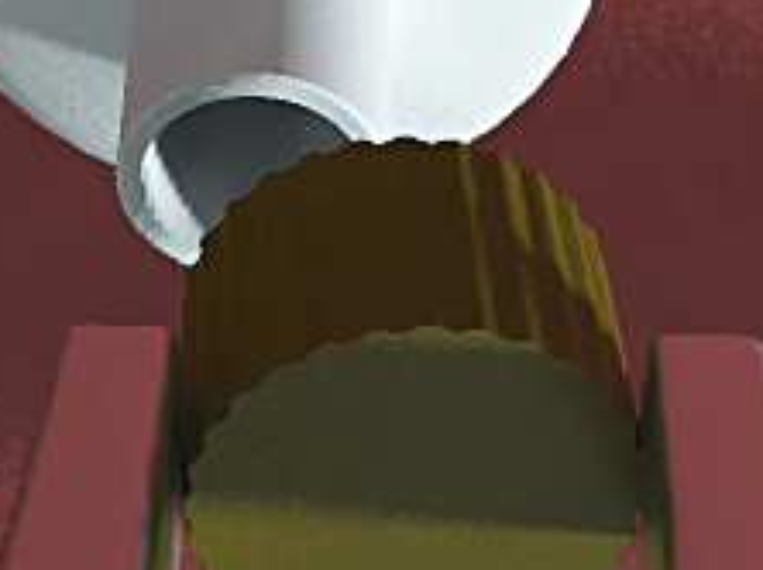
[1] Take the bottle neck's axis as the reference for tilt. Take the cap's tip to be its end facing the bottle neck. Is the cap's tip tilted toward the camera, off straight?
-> No.
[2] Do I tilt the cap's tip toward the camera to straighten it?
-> Yes.
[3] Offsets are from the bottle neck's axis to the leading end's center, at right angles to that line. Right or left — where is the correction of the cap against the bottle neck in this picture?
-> Left
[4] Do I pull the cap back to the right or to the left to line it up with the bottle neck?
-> left
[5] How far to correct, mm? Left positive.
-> 8 mm
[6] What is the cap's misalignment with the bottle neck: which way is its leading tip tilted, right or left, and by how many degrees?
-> Left, 3 degrees
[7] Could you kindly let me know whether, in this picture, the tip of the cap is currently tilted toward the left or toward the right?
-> The tip is tilted toward the left.
